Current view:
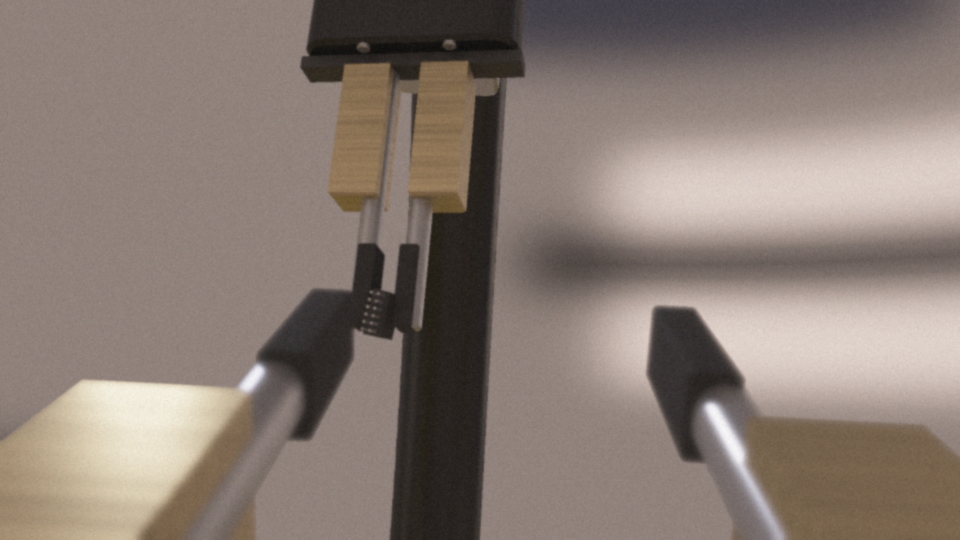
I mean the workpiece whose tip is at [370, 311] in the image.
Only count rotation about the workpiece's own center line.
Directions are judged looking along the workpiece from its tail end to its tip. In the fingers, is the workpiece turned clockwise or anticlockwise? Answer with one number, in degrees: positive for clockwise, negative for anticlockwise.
-11
